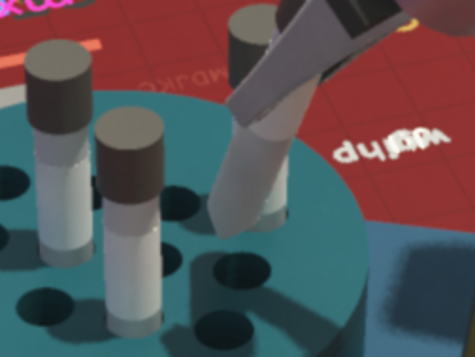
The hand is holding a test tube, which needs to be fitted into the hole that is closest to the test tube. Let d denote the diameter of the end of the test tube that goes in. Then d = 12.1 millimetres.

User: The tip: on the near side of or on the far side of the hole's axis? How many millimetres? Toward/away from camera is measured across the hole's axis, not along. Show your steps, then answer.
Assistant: Tip at (223, 233), hole at (242, 270)
Gap along the axis ≈ 6.9 mm
Pushed straight in, it lands at (223, 257)
Its miss has a component of 13.2 px to the far side
Scale that way ≈ 2.91 px/mm
Offset = 13.2 / 2.91 = 4.5 mm
Final answer: 4.5 mm to the far side
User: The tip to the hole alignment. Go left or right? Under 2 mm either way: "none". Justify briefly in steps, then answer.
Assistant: Tip at (223, 233), hole at (242, 270)
Gap along the axis ≈ 6.9 mm
Pushed straight in, it lands at (223, 257)
Its miss has a component of 18.8 px left
Scale that way ≈ 4.48 px/mm
Offset = 18.8 / 4.48 = 4.2 mm
Final answer: Right
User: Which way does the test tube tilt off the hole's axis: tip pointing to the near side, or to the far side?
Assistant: Far side
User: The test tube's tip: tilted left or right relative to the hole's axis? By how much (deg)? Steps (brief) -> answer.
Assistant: Tip at (223, 233)
30 mm back along its center line: (253, 159)
If it were straight, that would be at (223, 125)
The difference has a component of 30.3 px right
At about 4.68 px/mm, that's 30.3 / 4.68 = 6.5 mm
Its top leans asin(6.5 / 30) = 13° that way, so its tip points left
Final answer: 13° left
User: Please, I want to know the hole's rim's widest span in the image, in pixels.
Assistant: 59
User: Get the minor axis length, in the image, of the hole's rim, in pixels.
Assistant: 38
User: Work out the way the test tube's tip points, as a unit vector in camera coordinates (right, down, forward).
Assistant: [-0.14, 0.42, 0.90]
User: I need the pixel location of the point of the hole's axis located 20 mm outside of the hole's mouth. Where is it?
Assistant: (242, 200)
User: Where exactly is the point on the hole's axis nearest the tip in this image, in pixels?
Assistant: (242, 246)
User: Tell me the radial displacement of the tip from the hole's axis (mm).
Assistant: 6.2
